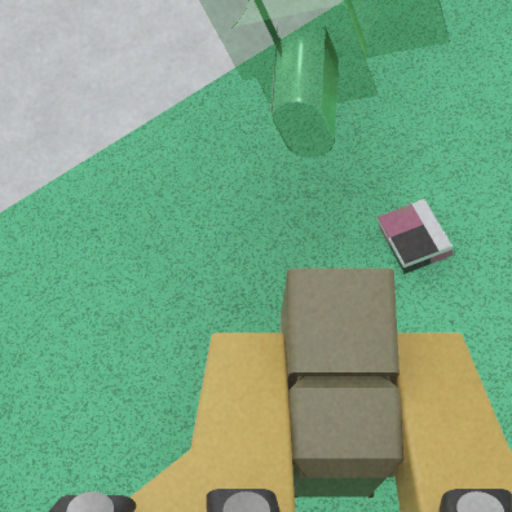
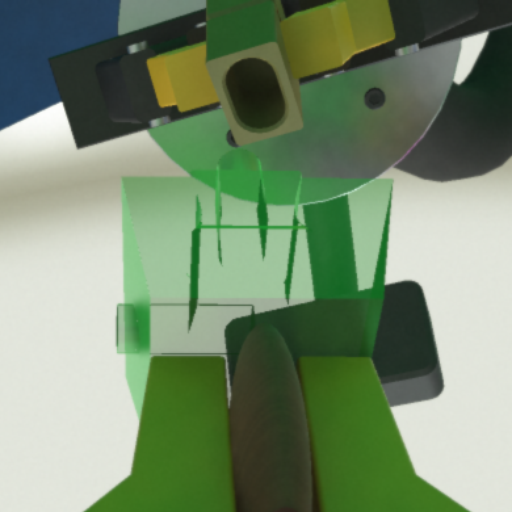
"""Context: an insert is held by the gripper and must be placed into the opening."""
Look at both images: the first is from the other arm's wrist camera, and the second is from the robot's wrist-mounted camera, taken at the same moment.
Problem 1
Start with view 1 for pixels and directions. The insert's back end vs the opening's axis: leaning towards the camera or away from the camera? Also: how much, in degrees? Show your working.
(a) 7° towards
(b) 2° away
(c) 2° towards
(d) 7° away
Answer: Tip at (303, 131)
20 mm back along its center line: (309, 15)
If it were straight, that would be at (300, 3)
The difference has a component of 10.8 px away from the camera
At about 4.4 px/mm, that's 10.8 / 4.4 = 2.5 mm
Its back end leans asin(2.5 / 20) = 7° that way, so its tip points towards the camera
=> d
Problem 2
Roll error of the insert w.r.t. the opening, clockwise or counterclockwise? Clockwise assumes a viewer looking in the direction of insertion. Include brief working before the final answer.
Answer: Across its tip, its midline runs from (280, 134) to (326, 127)
Matched to the opening, that would run from (279, 129) to (327, 132)
So it's rolled about 21° clockwise
=> clockwise
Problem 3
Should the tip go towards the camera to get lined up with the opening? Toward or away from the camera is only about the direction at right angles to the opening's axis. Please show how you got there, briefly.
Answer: View 1: tip at (303, 131), opening at (333, 296)
View 2: tip at (237, 183), opening at (255, 96)
Let g be the gap along the axis, d the offset away from view 1's camera, and s the offset to the right in view 1
s ≈ -3.3 mm
In view 1 it looks 22.2 mm out along the axis: 0.94 g - 0.34 d = 22.2
In view 2 it looks 13.0 mm out along the axis: 0.58 g - 0.8 d - 0.12 s = 13.0
Solving: g = 24.3 mm, d = 1.9 mm
=> yes
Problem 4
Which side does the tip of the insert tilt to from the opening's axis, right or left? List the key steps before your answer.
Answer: Tip at (303, 131)
20 mm back along its center line: (309, 15)
If it were straight, that would be at (300, 3)
The difference has a component of 9.3 px right
At about 7.11 px/mm, that's 9.3 / 7.11 = 1.3 mm
Its back end leans asin(1.3 / 20) = 4° that way, so its tip points left
=> left
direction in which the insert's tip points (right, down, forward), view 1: [-0.08, 0.91, -0.40]
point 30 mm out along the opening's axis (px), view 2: (261, 213)
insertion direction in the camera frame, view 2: [0.02, -0.77, 0.64]
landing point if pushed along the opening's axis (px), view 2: (234, 90)
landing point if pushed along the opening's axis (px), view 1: (307, 302)
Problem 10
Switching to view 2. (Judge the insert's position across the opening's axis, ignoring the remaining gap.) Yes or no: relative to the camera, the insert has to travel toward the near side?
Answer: No
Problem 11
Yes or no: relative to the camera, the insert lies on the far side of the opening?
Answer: No
